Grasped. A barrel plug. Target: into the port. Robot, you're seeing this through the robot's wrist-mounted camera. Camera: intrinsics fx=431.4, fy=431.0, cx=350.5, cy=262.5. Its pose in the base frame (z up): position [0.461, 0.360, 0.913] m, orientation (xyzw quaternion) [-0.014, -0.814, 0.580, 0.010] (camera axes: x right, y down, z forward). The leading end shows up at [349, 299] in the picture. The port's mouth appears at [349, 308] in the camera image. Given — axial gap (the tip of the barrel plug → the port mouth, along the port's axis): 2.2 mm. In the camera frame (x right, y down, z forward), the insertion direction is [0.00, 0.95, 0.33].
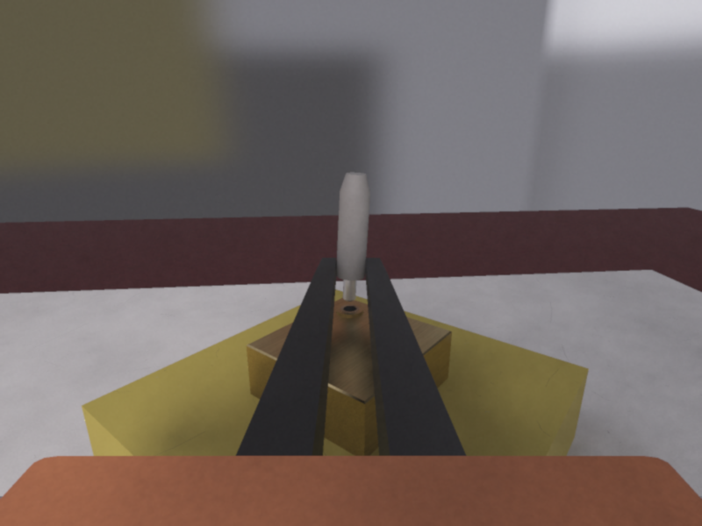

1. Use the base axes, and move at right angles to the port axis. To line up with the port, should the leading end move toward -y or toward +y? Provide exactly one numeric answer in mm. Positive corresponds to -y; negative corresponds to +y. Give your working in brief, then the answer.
Move to the right ≈ 0.3 mm, along [-1.00, 0.03, 0.00]
Move away from the viewer ≈ -4.3 mm, along [-0.03, -1.00, 0.00]
y: 0.3 × 0.03 + -4.3 × -1.0 = 4.3 mm
Final answer: -4.3
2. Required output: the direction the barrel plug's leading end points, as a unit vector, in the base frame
[0.05, 0.00, -1.00]
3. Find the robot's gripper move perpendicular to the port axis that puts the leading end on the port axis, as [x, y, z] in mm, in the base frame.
[-0.2, 4.3, 0.0]
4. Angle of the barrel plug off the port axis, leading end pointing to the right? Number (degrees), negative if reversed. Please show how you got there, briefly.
Leading end at [349, 299]
50 mm back along its center line: [355, 181]
If it were straight, that would be at [348, 181]
The difference has a component of 6.7 px to the right
At about 2.59 px/mm, that's 6.7 / 2.59 = 2.6 mm
Its top leans asin(2.6 / 50) = 3° that way, so its leading end points to the left
Final answer: -3
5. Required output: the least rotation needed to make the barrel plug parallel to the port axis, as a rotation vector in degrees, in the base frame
[0, 3, 0]
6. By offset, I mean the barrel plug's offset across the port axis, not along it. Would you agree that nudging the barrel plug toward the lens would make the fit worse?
No
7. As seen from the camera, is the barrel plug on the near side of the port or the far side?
far
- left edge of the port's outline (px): [343, 308]
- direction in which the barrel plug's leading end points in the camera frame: [-0.05, 0.95, 0.32]
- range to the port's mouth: 18.1 cm
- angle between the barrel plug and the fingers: 90 deg
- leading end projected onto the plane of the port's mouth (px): [349, 304]
